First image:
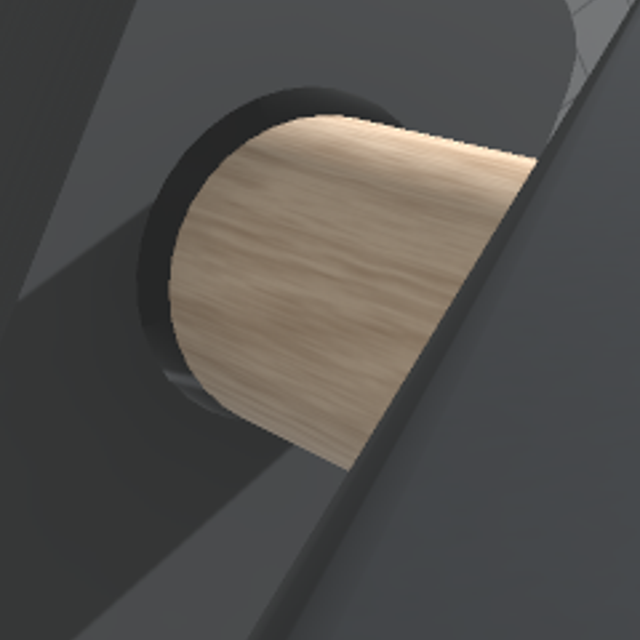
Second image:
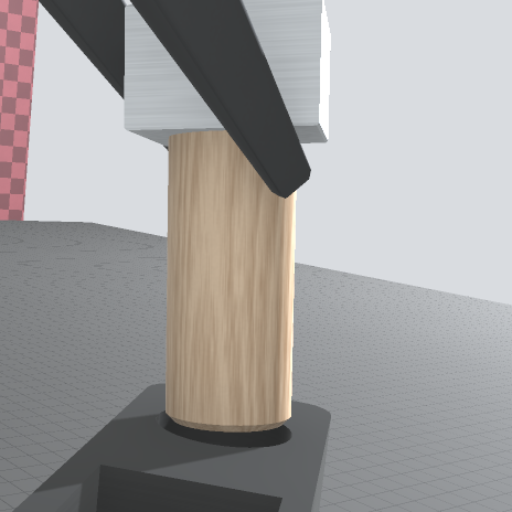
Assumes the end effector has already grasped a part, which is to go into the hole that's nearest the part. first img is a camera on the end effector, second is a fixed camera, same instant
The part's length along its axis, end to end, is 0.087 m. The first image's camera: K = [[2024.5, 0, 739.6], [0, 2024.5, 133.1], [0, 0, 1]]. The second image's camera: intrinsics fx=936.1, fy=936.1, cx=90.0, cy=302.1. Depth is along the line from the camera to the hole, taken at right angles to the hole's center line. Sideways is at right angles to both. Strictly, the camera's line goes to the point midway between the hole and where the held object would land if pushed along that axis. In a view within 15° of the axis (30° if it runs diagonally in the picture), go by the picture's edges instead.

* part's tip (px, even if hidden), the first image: (310, 270)
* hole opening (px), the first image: (296, 256)
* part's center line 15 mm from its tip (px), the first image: (398, 301)
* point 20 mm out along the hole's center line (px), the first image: (429, 317)
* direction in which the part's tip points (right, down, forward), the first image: [-0.64, -0.12, 0.76]
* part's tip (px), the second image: (227, 420)
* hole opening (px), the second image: (223, 425)
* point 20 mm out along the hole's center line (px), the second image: (233, 337)
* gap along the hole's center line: 1.5 mm
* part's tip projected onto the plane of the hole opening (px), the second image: (226, 427)
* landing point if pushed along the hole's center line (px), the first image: (301, 266)
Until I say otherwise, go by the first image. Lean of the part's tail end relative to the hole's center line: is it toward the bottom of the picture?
no
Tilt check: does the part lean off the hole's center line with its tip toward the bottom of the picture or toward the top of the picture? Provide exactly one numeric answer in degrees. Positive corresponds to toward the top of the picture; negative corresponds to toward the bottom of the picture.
-2.8
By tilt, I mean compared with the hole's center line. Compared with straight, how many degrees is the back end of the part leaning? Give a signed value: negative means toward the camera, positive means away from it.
-6.0°
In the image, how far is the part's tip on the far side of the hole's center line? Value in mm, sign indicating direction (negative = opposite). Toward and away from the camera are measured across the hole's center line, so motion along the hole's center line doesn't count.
0.9
